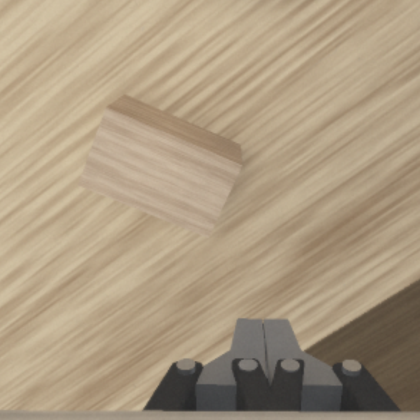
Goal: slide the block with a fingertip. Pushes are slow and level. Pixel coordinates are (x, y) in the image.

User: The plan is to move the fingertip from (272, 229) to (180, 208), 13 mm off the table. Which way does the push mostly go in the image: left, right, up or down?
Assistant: left

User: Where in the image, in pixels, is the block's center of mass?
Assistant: (165, 163)

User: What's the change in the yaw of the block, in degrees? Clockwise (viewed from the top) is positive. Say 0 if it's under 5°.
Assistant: 41
